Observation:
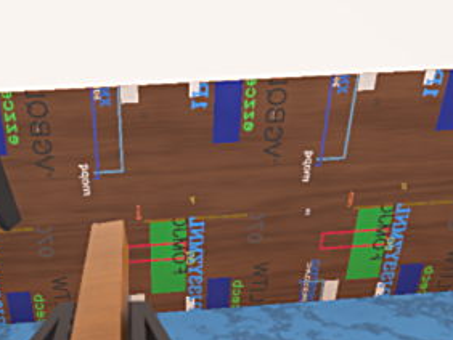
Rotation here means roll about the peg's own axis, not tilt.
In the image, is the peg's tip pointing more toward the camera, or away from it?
away
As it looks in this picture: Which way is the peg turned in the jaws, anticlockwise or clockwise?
anticlockwise
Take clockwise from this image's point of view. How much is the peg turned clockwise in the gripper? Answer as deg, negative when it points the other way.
-8
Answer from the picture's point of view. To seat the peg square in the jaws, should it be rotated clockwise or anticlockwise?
clockwise
